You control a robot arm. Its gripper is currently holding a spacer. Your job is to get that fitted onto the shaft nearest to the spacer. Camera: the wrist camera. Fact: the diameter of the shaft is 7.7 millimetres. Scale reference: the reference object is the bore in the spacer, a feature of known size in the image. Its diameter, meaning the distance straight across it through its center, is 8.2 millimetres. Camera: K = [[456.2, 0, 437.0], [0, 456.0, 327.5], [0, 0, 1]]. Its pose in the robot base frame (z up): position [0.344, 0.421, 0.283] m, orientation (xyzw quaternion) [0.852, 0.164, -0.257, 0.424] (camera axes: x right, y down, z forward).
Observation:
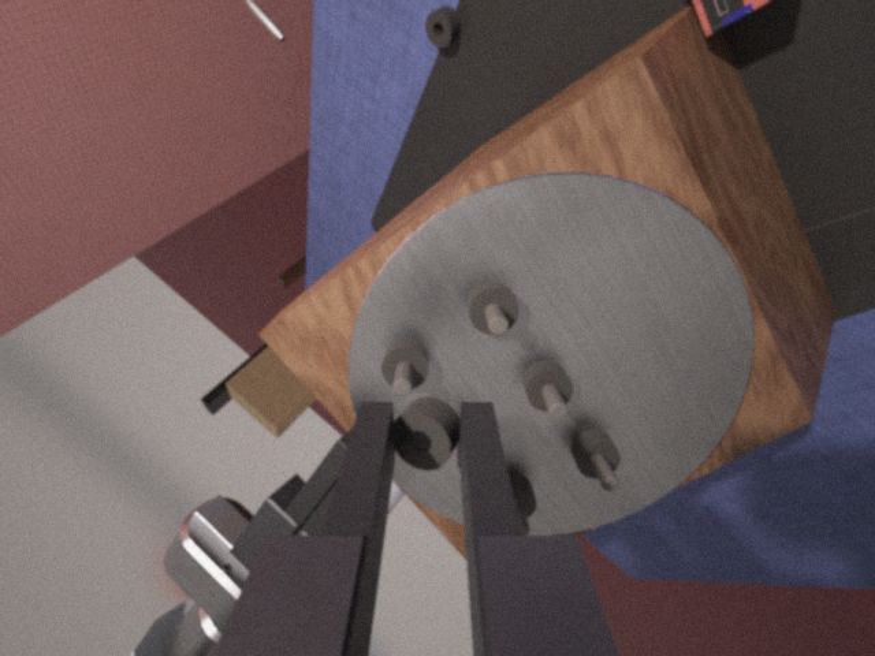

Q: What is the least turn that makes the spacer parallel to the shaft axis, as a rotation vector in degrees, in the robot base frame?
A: [-6, 18, -10]
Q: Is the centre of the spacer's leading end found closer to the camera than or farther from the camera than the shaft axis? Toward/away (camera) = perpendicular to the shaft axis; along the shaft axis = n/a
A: closer
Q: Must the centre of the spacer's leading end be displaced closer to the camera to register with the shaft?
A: no
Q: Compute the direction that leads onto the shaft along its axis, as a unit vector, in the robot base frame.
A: [-0.46, -0.54, -0.71]
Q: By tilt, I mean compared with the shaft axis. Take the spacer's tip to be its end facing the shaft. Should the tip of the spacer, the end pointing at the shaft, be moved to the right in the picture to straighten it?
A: No
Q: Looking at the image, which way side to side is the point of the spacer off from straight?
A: Right
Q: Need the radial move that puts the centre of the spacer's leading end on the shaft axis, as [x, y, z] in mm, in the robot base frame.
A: [-9.1, -4.4, 9.3]
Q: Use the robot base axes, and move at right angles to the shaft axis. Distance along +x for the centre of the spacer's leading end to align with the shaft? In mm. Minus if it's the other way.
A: -9.1
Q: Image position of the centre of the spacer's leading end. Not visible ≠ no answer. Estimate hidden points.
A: [433, 423]
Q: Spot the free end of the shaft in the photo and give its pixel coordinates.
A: [402, 388]
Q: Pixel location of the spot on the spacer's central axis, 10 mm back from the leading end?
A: [421, 439]
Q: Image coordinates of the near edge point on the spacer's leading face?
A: [435, 397]
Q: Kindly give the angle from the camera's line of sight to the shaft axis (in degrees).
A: 29 deg
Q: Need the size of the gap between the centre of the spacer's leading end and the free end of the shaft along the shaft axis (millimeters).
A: 32.6 mm
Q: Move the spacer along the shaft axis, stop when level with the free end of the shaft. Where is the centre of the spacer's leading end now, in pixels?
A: [434, 378]
